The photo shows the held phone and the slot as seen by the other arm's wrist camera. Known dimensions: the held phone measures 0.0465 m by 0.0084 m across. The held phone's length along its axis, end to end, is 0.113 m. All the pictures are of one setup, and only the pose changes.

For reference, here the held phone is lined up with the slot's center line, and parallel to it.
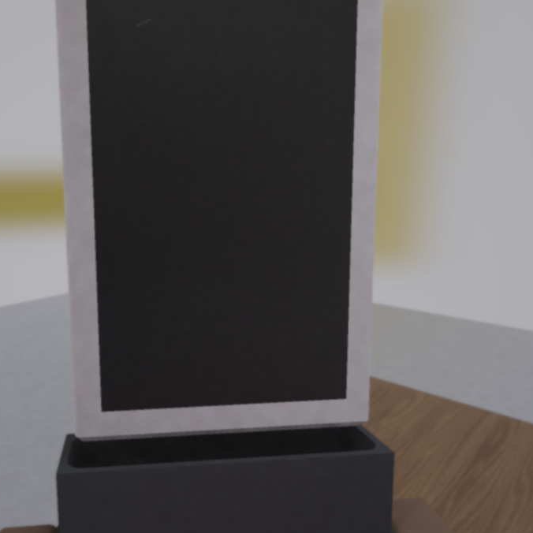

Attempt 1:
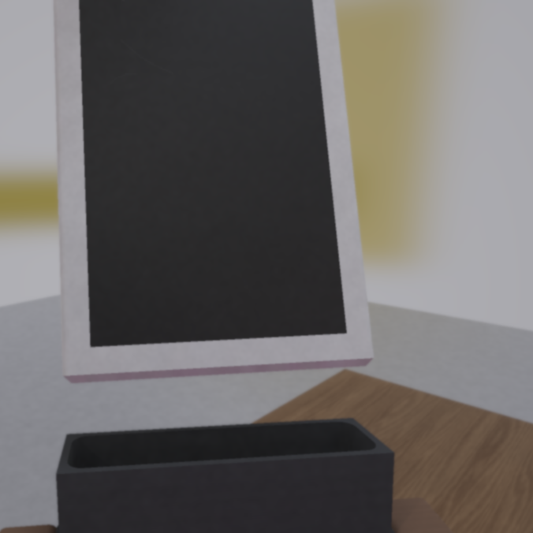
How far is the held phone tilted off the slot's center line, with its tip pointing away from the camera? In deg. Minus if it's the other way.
-14
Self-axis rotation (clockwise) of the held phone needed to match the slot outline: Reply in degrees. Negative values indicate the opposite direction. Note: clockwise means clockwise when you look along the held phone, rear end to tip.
-1
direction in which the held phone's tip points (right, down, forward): [0.05, 0.99, -0.13]
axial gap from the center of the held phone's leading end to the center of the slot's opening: 0.0128 m

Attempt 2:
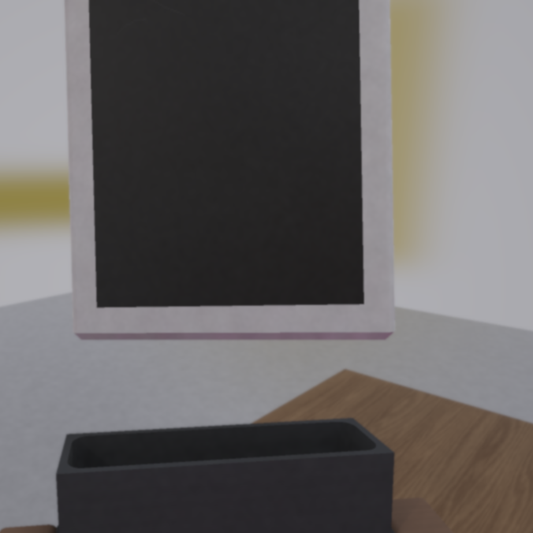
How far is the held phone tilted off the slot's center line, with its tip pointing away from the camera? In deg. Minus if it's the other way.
-6
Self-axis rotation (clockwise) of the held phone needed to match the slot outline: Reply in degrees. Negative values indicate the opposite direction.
-15
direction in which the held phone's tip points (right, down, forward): [0.02, 1.00, 0.02]
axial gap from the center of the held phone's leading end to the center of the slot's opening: 0.0185 m

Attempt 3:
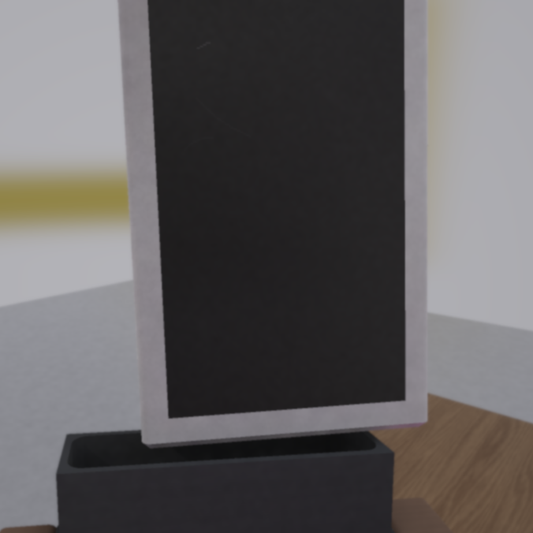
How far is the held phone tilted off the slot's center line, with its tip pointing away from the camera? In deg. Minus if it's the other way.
-2
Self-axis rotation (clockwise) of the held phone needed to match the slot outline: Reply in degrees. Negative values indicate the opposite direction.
-1
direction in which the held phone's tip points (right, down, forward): [0.05, 0.99, 0.09]
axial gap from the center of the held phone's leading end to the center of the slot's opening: 0.0014 m
